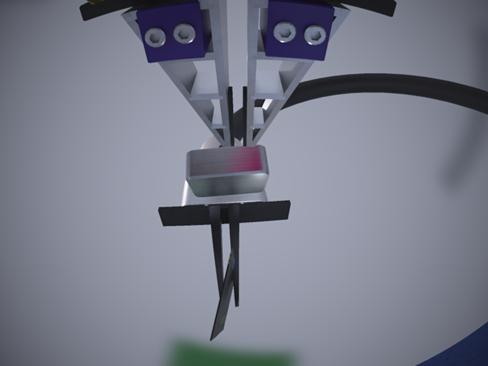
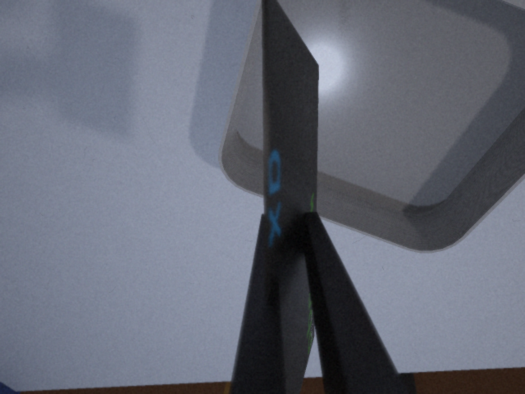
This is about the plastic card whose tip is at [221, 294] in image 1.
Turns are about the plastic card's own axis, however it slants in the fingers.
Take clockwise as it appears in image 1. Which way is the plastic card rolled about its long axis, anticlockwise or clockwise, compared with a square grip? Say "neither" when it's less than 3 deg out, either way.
clockwise
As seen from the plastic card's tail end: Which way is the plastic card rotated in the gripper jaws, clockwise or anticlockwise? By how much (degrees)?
anticlockwise, 16 deg
